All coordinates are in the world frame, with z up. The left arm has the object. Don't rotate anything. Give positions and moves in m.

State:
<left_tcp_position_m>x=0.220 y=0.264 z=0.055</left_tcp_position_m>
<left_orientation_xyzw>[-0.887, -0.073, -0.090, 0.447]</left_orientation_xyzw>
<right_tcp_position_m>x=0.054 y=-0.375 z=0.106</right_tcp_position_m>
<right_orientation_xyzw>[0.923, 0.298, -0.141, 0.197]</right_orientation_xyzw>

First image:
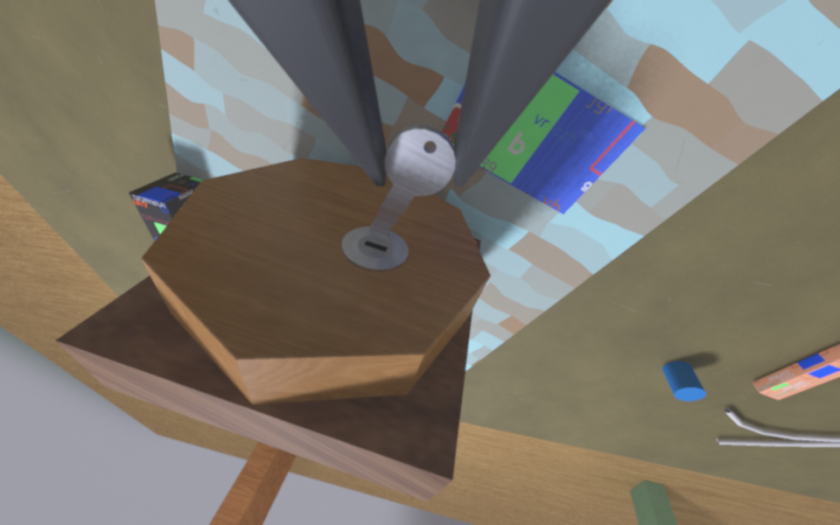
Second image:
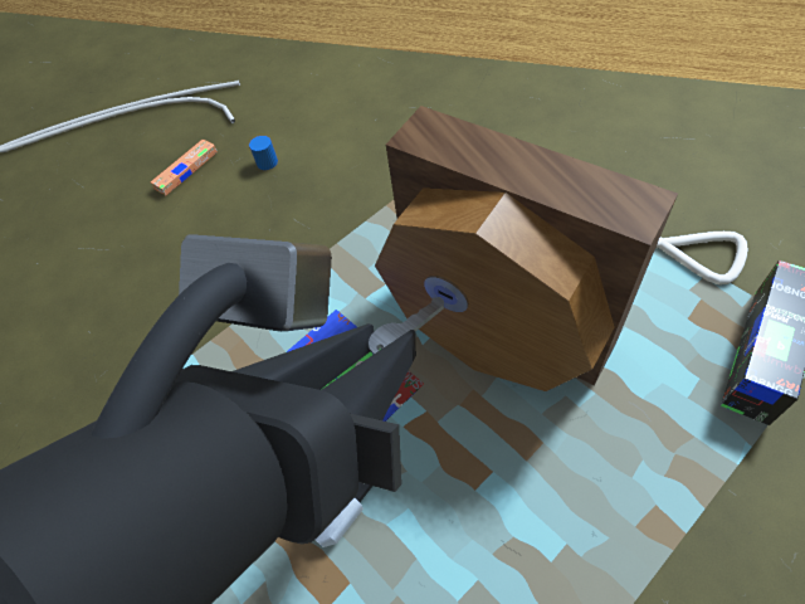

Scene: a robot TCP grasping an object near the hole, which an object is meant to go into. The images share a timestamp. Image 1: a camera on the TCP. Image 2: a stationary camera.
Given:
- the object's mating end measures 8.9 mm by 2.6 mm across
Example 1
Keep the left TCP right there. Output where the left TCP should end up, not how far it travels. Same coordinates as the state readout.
x=0.220 y=0.264 z=0.055
